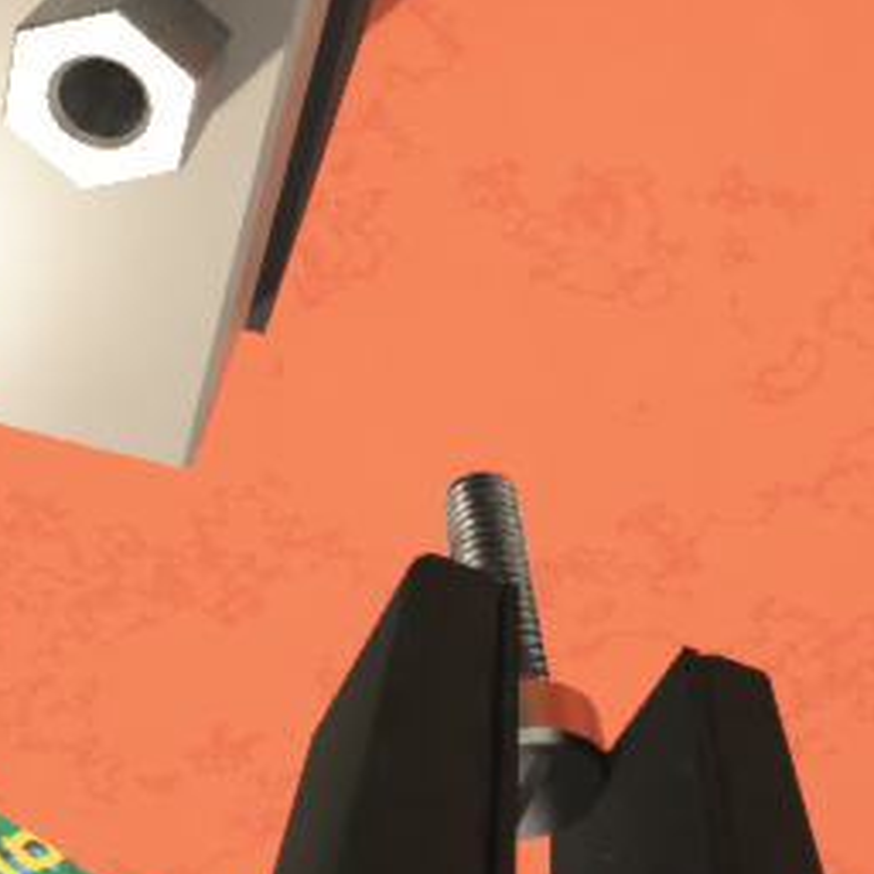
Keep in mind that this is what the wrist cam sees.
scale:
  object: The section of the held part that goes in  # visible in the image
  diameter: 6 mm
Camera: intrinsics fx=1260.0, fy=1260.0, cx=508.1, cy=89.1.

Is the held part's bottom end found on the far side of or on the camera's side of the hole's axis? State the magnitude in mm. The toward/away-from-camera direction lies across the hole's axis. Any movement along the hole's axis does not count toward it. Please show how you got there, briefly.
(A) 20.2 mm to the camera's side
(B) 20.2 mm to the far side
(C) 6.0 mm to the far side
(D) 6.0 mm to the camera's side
Tip at x=480, y=495, hole at x=99, y=102
Gap along the axis ≈ 7.6 mm
Pushed straight in, it lands at x=484, y=431
Its miss has a component of 211.0 px away from the camera
Scale that way ≈ 10.45 px/mm
Offset = 211.0 / 10.45 = 20.2 mm
So: B
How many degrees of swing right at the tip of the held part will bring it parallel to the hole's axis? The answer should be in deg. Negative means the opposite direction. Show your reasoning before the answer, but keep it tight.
Tip at x=480, y=495
20 mm back along its center line: x=513, y=726
If it were straight, that would be at x=467, y=712
The difference has a component of 49.8 px right
At about 14.97 px/mm, that's 49.8 / 14.97 = 3.3 mm
Its rear end leans asin(3.3 / 20) = 9° that way, so its tip points left
So: +9
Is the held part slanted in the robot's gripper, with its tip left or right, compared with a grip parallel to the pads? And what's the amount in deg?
10° left
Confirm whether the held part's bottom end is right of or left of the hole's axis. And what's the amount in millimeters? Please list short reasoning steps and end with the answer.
Tip at x=480, y=495, hole at x=99, y=102
Gap along the axis ≈ 7.6 mm
Pushed straight in, it lands at x=484, y=431
Its miss has a component of 462.6 px right
Scale that way ≈ 12.55 px/mm
Offset = 462.6 / 12.55 = 36.9 mm
So: 36.9 mm right
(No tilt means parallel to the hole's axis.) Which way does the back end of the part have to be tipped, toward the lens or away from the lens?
Toward the lens
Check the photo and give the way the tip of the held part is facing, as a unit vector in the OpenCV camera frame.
[-0.13, -0.48, 0.87]
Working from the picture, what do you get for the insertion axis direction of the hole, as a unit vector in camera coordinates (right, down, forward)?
[0.02, -0.42, 0.91]
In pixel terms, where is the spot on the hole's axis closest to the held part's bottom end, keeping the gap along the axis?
x=64, y=149
